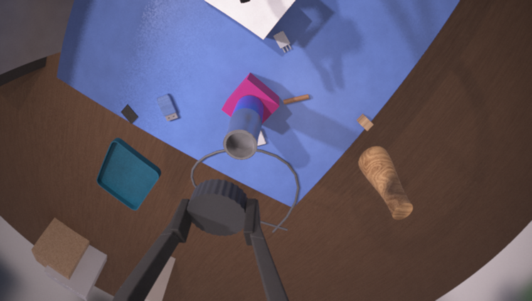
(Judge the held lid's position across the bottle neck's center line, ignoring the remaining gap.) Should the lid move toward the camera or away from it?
away

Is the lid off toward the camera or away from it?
toward

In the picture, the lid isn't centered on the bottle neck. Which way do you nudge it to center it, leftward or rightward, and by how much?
Rightward, 4 mm
